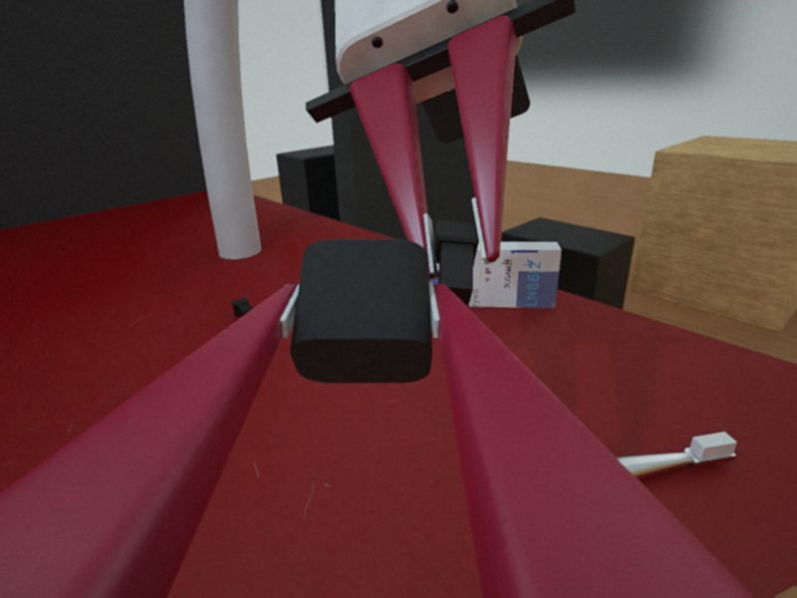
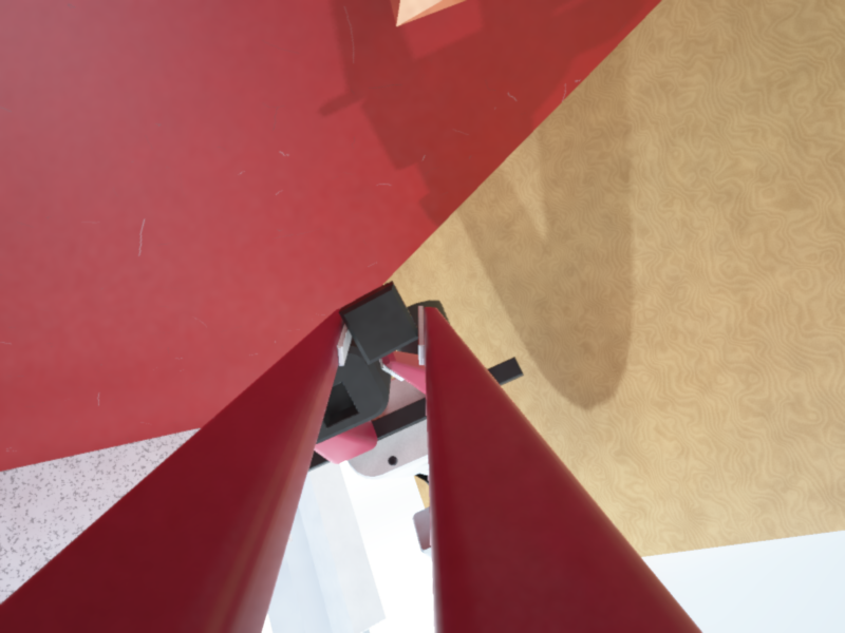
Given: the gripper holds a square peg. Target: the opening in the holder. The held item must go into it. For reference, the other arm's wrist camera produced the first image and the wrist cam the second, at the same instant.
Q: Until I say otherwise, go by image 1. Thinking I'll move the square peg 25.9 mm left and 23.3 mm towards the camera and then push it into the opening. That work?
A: Not yet. Swing the square peg's back end 5° left and 2° towards the camera, pivoting on its tip. Then make that move, and slide it straight in.
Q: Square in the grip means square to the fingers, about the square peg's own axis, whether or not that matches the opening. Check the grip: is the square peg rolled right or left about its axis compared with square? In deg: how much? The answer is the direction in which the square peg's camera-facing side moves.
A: Right, 27°
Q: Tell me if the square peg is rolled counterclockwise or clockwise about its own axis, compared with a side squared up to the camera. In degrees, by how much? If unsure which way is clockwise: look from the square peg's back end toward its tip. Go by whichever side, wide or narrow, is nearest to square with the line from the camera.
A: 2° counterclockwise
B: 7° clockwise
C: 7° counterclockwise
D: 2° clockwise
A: C
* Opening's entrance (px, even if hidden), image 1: [369, 257]
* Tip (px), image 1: [454, 297]
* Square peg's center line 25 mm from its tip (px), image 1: [455, 241]
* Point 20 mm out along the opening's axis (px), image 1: [371, 207]
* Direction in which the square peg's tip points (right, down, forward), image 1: [-0.09, 0.80, -0.59]
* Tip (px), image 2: [380, 306]
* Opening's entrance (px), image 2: [334, 405]
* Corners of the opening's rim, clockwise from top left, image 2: [309, 397], [342, 382], [358, 413], [326, 427]
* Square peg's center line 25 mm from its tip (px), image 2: [380, 323]
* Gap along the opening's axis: 0.8 mm
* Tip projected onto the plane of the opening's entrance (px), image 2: [380, 306]
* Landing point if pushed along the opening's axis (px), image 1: [454, 299]
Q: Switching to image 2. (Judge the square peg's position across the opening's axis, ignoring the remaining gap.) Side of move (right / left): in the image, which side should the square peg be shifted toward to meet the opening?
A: Left
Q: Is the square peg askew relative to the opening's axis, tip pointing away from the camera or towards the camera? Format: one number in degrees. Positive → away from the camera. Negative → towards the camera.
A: 5
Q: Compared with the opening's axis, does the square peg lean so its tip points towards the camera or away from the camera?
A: Away
